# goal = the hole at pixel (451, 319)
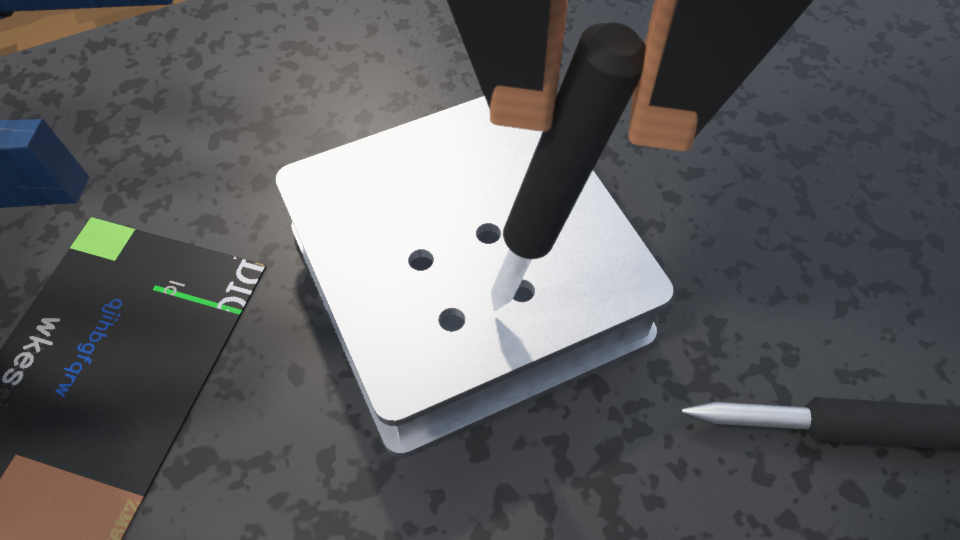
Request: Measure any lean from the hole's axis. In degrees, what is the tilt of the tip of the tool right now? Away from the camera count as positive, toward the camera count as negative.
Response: +2°
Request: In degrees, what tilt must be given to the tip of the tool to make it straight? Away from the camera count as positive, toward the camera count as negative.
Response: -2°
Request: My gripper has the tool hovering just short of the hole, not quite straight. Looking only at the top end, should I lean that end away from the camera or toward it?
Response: Away from the camera.
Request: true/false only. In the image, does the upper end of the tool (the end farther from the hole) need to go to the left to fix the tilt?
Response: true
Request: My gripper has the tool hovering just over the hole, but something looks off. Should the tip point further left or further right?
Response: Further right.
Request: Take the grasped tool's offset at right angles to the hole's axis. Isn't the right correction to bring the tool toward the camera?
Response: Yes
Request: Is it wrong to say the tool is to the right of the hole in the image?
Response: No
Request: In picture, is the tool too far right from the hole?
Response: Yes
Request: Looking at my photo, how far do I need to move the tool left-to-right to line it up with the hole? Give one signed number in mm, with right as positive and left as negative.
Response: -9.9 mm
